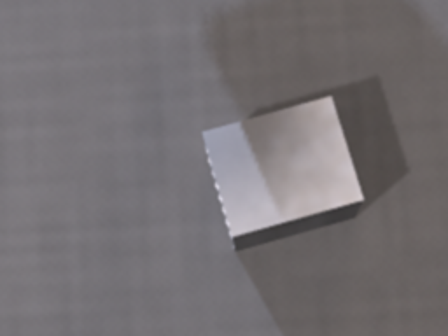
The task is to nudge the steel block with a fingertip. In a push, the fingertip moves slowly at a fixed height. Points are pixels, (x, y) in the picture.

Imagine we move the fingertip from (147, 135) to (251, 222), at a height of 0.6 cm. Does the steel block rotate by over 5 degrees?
Yes
